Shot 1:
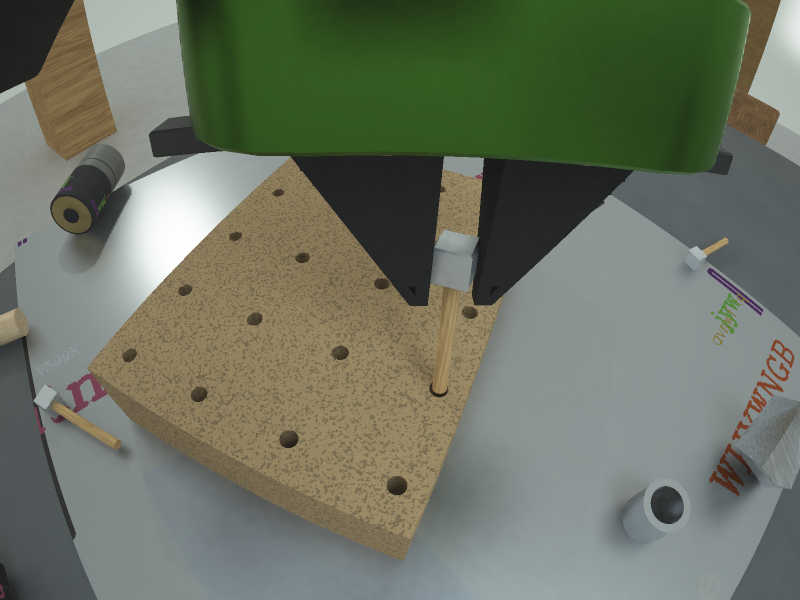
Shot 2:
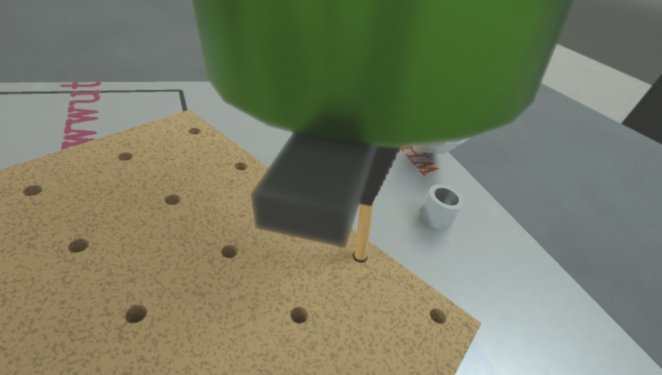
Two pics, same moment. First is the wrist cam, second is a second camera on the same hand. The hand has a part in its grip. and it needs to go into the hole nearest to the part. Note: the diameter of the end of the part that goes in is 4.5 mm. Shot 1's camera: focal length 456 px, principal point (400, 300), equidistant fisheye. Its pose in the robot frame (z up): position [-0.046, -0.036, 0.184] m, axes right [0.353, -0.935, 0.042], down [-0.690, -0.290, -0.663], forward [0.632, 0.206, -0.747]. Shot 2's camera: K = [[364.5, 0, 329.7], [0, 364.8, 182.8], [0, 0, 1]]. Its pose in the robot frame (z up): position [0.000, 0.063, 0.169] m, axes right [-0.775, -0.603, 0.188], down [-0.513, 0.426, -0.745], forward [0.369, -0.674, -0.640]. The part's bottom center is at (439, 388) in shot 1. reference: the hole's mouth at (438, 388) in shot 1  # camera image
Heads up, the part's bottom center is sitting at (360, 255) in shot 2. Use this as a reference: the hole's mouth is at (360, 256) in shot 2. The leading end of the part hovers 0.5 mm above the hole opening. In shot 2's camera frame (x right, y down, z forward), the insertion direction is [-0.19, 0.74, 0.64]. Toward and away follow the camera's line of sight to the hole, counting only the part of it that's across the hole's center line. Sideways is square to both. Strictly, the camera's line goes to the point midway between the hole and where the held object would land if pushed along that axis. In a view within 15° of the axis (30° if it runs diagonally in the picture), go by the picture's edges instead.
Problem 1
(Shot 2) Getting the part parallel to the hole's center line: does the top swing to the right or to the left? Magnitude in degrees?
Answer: right, 10 degrees
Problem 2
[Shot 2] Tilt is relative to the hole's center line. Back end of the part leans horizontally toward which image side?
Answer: Left
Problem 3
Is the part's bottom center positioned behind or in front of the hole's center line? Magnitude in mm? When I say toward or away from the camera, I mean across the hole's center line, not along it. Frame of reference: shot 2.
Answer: behind, 0.2 mm
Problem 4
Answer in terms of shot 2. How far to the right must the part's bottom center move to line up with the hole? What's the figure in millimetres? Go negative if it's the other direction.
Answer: -0.1
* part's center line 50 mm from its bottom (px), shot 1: (456, 252)
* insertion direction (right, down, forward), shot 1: [-0.04, 0.66, 0.75]
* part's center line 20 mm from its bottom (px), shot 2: (365, 217)
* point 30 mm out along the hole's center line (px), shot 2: (381, 200)
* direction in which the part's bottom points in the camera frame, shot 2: [-0.02, 0.78, 0.63]
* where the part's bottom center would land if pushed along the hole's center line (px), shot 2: (360, 256)
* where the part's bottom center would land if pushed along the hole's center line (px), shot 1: (439, 389)
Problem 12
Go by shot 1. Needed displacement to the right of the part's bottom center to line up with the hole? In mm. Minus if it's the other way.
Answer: -0.2
